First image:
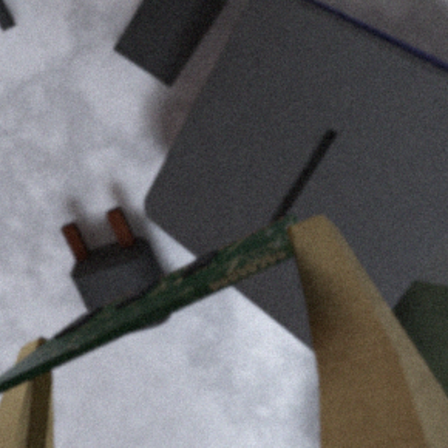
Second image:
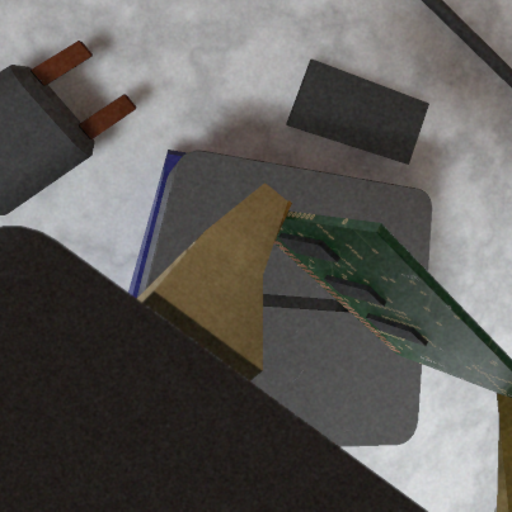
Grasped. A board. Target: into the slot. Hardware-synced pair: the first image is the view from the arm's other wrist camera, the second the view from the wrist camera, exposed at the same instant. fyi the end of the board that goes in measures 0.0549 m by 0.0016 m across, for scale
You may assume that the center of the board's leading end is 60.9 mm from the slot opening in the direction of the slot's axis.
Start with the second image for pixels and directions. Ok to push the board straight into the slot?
No. Tilt the board's tail end 15° left and 8° up in the image, pivoting on its leading end. Roll it 29° counterclockwise, as seen from its tail end. Move the board 2 mm right and 5 mm down in the image. Then guide it straight in.

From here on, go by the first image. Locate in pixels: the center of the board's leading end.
x=184, y=269

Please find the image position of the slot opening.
x=285, y=206

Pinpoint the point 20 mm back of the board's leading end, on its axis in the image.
x=161, y=291

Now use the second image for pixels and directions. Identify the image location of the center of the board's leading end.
x=326, y=285

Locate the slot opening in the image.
x=265, y=300

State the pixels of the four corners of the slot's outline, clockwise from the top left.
x=169, y=286, x=352, y=300, x=350, y=312, x=166, y=299

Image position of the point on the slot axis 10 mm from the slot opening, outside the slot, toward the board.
x=274, y=301

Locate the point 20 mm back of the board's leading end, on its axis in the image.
x=383, y=302

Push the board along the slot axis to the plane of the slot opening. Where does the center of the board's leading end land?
x=259, y=283

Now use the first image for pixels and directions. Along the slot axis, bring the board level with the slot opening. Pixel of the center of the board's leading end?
x=267, y=204
